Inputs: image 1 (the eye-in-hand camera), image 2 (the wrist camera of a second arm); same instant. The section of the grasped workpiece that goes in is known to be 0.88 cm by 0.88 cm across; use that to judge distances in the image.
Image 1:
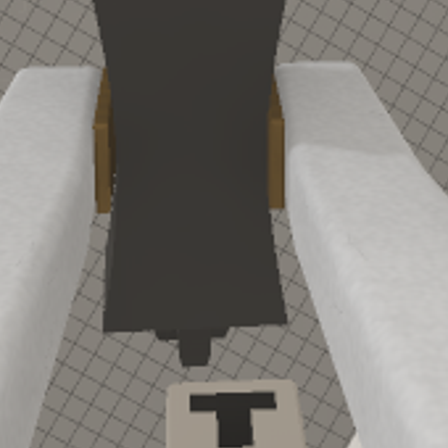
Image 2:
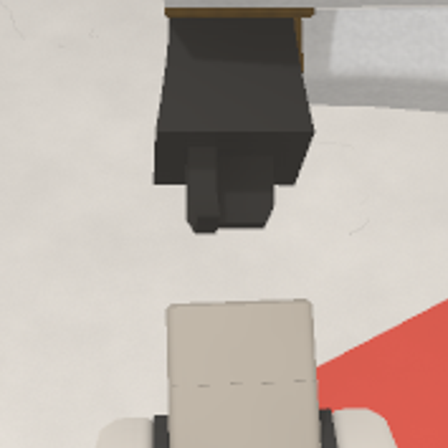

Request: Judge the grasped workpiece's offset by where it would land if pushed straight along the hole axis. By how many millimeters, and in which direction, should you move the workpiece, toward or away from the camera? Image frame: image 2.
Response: 4.1 mm away from the camera

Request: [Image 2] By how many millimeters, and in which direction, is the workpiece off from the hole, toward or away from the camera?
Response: 4.1 mm toward the camera
